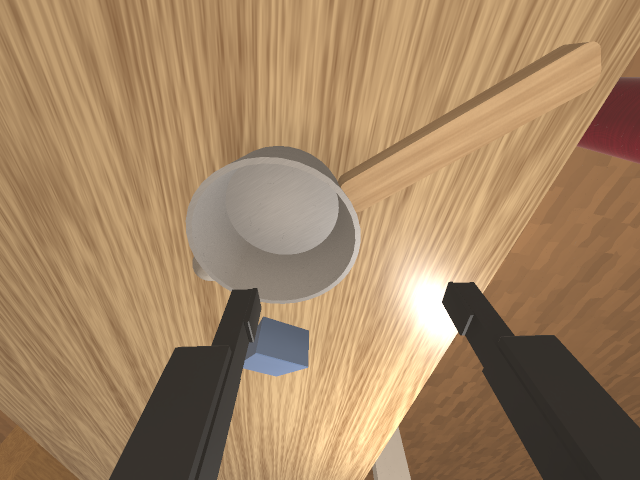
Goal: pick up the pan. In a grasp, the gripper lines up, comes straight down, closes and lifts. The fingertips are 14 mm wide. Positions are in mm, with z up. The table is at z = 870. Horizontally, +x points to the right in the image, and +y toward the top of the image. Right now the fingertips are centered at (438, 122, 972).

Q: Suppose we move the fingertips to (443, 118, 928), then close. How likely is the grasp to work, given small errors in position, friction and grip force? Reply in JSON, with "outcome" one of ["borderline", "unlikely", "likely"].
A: {"outcome": "unlikely"}
